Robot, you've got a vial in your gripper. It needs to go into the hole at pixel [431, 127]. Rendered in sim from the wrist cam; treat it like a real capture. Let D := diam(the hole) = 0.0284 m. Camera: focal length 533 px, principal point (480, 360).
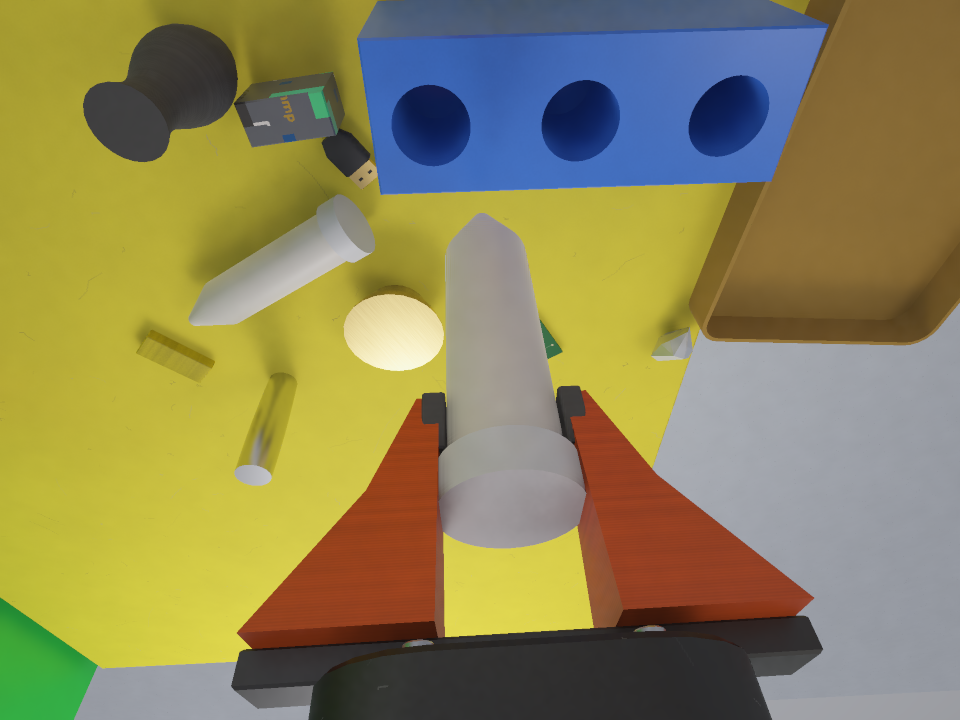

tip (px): (481, 221)
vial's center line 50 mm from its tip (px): (490, 307)
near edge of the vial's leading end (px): (481, 212)
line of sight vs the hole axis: 19.1 degrees
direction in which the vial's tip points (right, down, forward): [-0.05, -0.71, 0.71]
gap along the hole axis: 19.7 mm
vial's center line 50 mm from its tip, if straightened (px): (489, 302)
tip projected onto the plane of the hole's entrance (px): (479, 196)
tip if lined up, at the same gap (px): (429, 148)
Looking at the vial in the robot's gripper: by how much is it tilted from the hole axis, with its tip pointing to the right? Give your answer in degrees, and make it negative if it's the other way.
-0.6
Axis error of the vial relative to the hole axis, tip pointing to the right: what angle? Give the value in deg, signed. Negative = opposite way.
-0.6
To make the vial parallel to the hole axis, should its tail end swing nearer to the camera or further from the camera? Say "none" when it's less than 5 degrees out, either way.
none
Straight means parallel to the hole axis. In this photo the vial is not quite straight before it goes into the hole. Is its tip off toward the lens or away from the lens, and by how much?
Toward the lens, 2.3°
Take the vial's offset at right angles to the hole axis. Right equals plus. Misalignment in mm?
17.6 mm
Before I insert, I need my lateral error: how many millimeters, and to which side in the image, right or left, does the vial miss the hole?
17.6 mm, right
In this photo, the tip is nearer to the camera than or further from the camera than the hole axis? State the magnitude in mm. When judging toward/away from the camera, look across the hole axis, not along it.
further, 26.7 mm
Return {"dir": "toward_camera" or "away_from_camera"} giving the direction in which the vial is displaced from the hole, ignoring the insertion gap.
{"dir": "away_from_camera"}
